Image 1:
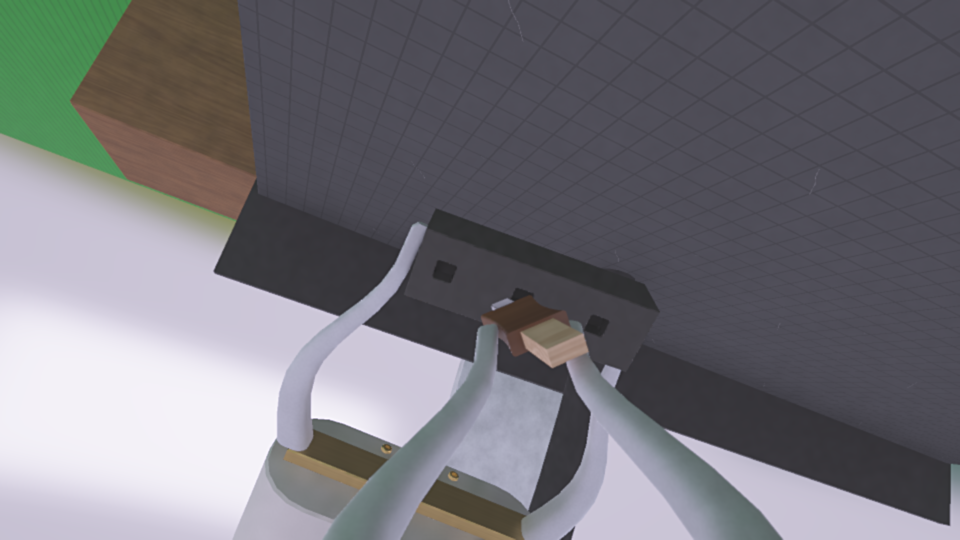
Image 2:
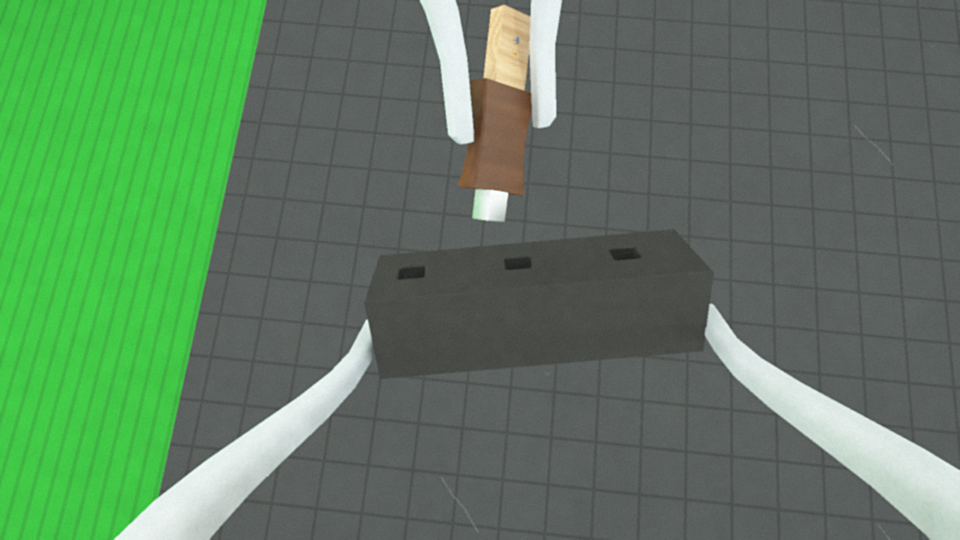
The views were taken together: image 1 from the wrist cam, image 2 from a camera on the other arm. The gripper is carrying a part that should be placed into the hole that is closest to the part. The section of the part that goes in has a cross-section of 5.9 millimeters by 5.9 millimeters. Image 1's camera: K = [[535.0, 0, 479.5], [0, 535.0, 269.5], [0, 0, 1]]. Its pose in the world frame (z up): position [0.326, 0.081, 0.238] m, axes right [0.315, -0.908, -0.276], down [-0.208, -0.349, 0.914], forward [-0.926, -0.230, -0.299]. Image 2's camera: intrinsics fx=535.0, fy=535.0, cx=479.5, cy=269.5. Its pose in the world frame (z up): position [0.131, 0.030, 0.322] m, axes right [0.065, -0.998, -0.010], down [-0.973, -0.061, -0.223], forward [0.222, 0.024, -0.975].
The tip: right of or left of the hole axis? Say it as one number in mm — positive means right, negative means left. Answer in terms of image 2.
-6.6
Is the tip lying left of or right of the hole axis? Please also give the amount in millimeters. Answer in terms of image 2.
Left, 6.6 mm
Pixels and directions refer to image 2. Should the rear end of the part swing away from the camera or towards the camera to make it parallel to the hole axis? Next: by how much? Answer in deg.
Towards, 22 degrees
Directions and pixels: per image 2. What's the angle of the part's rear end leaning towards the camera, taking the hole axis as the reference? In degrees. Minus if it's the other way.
-22
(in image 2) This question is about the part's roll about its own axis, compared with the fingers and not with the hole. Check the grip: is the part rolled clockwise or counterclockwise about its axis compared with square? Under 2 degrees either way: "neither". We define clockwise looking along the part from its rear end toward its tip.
Counterclockwise
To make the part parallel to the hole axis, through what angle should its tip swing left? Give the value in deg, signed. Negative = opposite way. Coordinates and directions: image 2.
-11
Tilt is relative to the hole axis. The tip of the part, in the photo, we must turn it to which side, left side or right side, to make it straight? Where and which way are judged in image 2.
right
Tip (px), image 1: (502, 310)
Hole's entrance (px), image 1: (521, 299)
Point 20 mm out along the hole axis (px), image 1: (522, 328)
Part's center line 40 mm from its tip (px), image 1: (552, 341)
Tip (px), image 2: (488, 220)
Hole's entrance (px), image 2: (518, 262)
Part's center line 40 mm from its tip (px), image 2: (508, 51)
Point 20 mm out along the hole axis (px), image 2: (513, 187)
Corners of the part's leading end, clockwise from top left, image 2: (471, 218), (489, 220), (505, 222), (487, 220)
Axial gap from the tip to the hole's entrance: 12.3 mm
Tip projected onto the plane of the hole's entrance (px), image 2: (492, 265)
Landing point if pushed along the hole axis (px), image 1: (502, 293)
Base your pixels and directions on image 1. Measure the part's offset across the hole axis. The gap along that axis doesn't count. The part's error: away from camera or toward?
Toward the camera.
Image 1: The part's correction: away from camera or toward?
Away from the camera.
